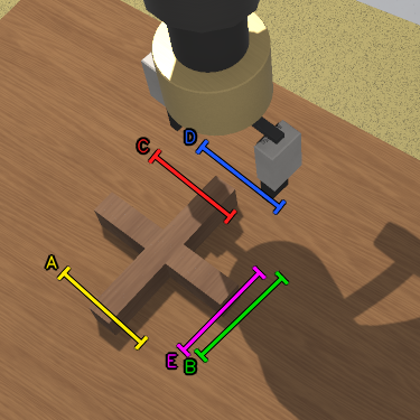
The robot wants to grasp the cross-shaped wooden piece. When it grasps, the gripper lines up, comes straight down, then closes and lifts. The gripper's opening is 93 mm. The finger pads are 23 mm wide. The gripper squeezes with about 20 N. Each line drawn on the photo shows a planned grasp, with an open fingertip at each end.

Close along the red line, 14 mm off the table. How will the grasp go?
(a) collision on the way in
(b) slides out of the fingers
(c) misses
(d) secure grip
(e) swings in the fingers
d
